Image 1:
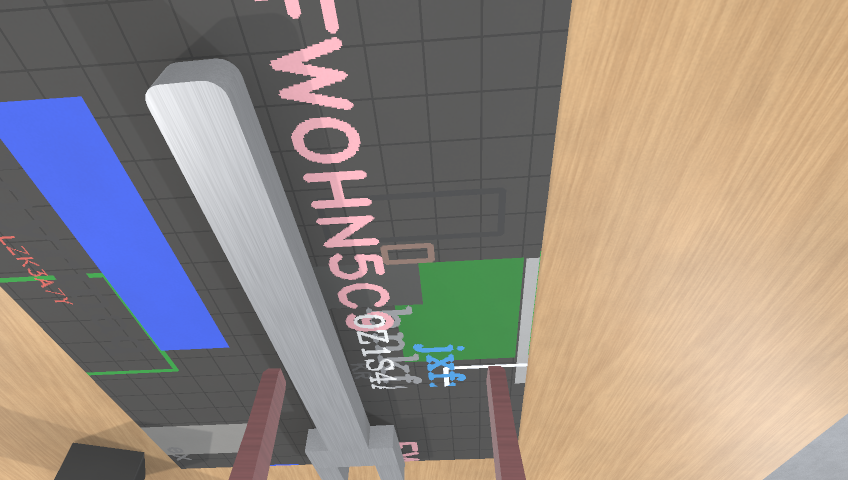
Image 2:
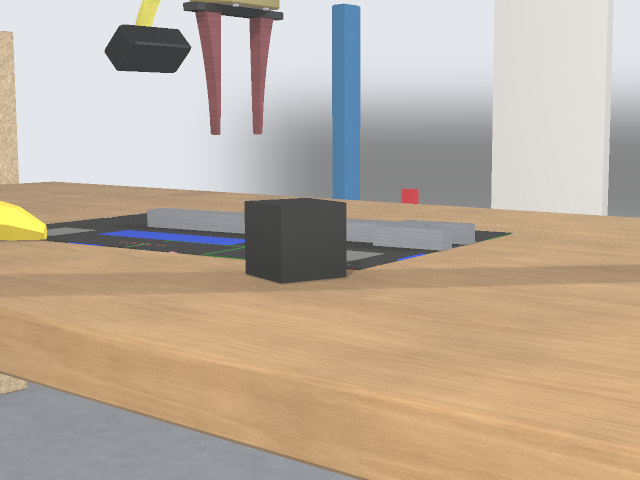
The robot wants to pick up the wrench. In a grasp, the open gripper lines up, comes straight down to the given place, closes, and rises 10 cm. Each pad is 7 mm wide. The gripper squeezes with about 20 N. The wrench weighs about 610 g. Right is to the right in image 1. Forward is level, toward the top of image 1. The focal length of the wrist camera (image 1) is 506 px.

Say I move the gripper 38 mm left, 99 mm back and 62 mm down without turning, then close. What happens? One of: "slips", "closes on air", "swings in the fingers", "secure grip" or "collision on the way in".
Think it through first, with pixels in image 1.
Open fingertips: (267, 371) and (368, 370)
Their height above the table: 7 mm
Way in: clear.
The fingers overlap it by 6 mm from their tips.
Width at the pads: 21 mm
Once gripped, the pads press on it about 5° from head-on.
Weight: about 610 g
Center of mass: (319, 370), 1 mm horizontally from the middle of where it's gripped
The pads can hold that.
Answer: secure grip
